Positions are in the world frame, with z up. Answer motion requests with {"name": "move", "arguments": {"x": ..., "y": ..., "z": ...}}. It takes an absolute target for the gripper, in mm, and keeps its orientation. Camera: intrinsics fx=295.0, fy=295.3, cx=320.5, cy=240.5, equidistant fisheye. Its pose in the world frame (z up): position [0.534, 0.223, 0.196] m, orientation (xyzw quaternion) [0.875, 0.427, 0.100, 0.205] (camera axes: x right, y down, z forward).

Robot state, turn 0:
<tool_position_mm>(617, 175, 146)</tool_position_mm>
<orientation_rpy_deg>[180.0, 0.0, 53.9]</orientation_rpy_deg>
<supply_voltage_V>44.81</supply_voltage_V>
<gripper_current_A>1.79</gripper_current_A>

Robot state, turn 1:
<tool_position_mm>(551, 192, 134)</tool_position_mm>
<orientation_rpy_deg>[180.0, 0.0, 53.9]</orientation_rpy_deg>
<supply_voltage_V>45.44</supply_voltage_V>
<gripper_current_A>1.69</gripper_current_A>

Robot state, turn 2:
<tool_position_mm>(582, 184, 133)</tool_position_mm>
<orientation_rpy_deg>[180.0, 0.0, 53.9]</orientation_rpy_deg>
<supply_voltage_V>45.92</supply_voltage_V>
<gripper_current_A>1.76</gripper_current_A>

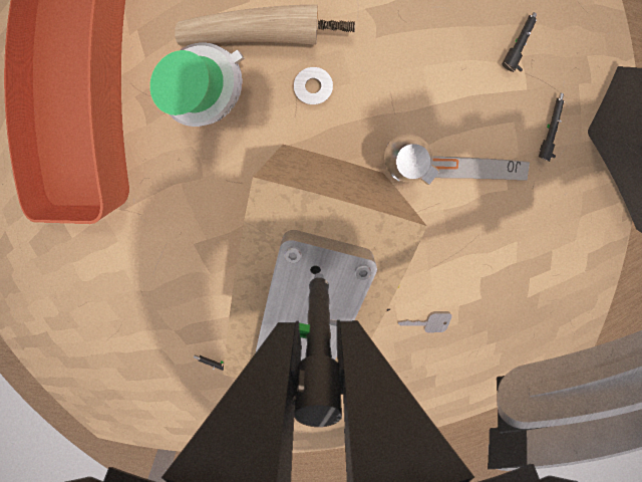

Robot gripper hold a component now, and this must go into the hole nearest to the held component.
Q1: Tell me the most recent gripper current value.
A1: 1.76 A
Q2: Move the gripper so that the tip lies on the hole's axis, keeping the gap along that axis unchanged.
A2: {"name": "move", "arguments": {"x": 581, "y": 183, "z": 133}}
